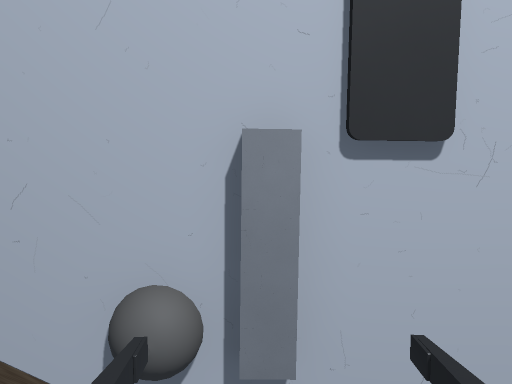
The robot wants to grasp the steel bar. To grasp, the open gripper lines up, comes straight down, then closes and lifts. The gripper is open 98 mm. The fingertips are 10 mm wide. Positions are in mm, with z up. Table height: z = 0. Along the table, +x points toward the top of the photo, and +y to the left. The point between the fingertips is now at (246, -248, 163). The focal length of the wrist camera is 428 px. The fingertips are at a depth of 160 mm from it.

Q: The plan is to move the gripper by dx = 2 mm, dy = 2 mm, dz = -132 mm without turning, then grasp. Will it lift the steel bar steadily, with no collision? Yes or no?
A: No

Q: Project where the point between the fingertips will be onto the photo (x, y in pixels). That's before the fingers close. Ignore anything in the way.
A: (264, 256)

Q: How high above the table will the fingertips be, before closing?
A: 30 mm

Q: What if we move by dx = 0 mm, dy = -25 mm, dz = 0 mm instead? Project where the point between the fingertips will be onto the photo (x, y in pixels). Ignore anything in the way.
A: (345, 347)

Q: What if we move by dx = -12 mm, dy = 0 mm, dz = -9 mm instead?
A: (277, 366)

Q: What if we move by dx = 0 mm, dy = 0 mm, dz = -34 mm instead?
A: (274, 313)
